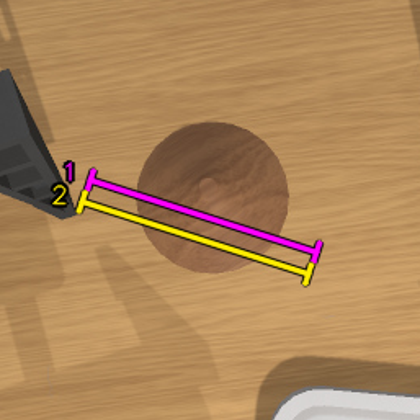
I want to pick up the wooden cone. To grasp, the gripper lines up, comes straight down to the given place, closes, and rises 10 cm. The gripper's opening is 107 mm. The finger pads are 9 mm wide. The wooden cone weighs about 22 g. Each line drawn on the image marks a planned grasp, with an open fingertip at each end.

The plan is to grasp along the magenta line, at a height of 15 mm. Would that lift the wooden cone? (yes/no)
no
